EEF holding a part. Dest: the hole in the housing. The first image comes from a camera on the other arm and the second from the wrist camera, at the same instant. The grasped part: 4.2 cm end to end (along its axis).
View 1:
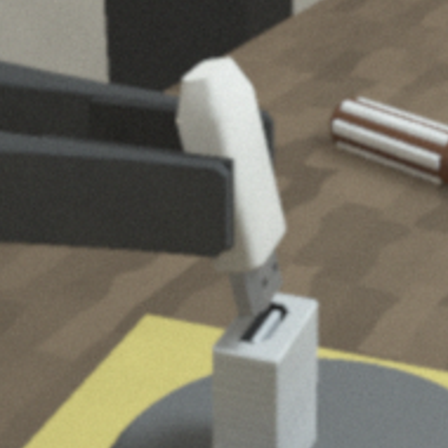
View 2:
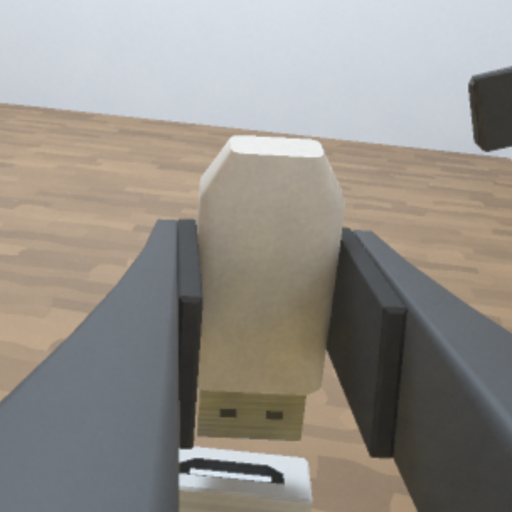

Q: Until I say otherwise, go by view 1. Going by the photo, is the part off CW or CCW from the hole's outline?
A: It's off 4° CCW.

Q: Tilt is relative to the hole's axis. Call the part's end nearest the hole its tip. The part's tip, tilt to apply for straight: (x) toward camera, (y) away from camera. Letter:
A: y

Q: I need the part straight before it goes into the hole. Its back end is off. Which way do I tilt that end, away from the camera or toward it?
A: Toward the camera.

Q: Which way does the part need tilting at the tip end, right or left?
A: Left

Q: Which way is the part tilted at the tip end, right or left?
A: Right

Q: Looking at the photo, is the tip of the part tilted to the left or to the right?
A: To the right.

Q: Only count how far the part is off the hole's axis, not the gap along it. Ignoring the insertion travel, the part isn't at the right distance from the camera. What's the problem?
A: It's too close to the camera.

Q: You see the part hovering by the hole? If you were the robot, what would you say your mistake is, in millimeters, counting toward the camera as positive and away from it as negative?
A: +2 mm

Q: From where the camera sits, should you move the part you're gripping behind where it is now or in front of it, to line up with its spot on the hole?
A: Behind
